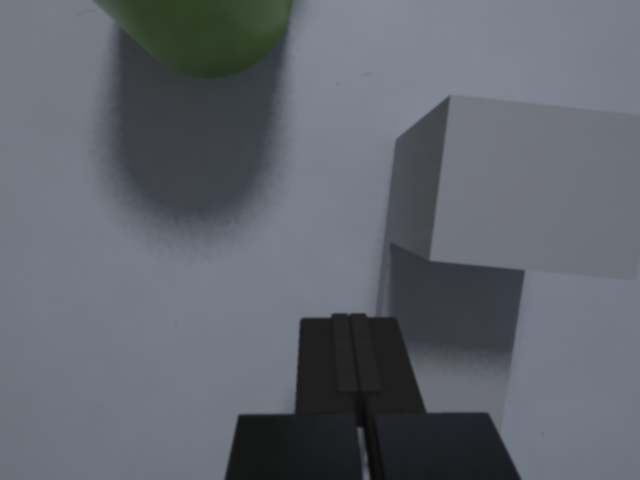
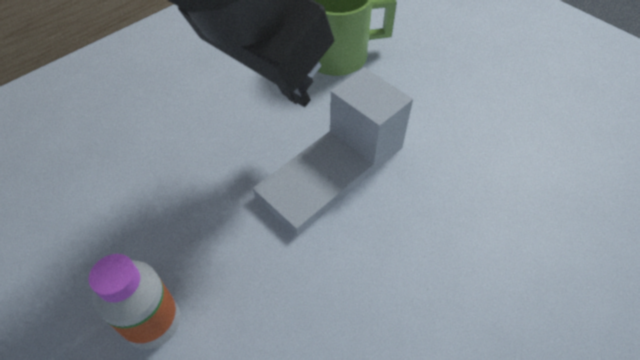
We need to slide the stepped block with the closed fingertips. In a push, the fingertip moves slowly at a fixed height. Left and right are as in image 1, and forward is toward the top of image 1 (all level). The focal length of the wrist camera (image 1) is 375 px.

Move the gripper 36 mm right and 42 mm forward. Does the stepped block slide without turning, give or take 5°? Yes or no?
No

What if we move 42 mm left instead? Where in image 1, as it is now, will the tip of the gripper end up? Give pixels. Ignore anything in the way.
[205, 331]

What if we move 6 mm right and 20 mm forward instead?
[368, 262]

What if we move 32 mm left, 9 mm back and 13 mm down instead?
[247, 345]

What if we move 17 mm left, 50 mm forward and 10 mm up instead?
[286, 154]

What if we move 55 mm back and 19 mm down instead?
[342, 461]

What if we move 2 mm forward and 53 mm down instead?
[337, 286]
